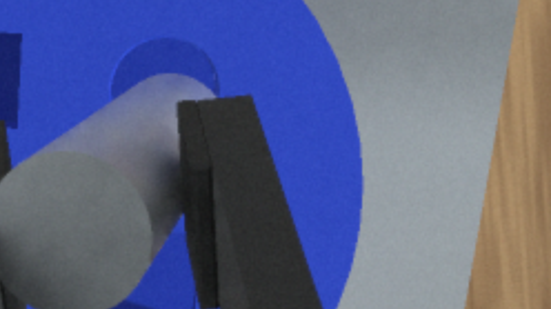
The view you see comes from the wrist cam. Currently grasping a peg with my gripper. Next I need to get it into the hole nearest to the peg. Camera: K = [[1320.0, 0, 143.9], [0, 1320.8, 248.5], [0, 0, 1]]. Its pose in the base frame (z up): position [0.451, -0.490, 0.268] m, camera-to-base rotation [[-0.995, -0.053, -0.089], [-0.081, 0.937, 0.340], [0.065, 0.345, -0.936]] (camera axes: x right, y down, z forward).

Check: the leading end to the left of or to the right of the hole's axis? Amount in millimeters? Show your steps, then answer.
Leading end at (170, 129), hole at (164, 91)
Gap along the axis ≈ 25.3 mm
Pushed straight in, it lands at (158, 91)
Its miss has a component of 5.7 px to the left
Scale that way ≈ 5.75 px/mm
Offset = 5.7 / 5.75 = 1.0 mm
Answer: Left, 1.0 mm

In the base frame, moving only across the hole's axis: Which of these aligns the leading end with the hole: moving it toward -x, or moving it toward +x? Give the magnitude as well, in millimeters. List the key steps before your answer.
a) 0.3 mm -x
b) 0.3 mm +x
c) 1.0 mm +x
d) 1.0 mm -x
Move to the right ≈ 1.0 mm, along [-1.00, -0.08, 0.00]
Move toward the bottom of the picture ≈ -0.1 mm, along [-0.08, 1.00, 0.00]
x: 1.0 × -1.0 + -0.1 × -0.08 = -1.0 mm
Answer: d

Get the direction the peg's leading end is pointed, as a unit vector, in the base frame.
[-0.23, 0.09, -0.97]

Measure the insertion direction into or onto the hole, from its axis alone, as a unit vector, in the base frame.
[0.00, 0.00, -1.00]

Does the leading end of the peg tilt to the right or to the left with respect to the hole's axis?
Right

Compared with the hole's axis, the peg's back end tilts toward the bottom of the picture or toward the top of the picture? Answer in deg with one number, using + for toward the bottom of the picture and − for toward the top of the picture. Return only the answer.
-6

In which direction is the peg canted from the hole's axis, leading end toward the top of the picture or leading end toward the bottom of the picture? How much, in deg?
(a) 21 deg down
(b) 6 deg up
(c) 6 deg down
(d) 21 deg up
c

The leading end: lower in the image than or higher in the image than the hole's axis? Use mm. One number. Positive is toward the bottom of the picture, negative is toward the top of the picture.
+0.1
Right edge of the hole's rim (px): (216, 90)
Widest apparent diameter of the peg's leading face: 112 px
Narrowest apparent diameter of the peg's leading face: 109 px
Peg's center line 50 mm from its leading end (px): (110, 191)
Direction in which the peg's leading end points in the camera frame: [0.16, -0.23, 0.96]
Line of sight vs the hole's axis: 14 deg
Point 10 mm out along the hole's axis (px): (169, 105)
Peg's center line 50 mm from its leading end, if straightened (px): (205, 238)
